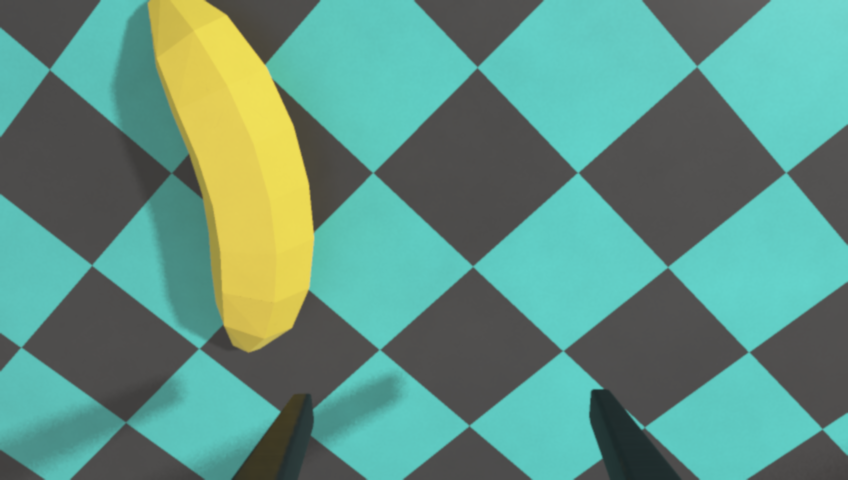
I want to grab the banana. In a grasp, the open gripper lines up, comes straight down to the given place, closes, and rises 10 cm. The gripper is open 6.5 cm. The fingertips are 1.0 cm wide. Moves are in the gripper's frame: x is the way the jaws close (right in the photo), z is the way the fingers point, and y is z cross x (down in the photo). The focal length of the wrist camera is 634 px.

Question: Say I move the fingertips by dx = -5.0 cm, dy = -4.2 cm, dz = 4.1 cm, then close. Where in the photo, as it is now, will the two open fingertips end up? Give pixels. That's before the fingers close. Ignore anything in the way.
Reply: [143, 191] and [379, 185]

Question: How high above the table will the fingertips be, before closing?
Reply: 0.7 cm

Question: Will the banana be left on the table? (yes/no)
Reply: no
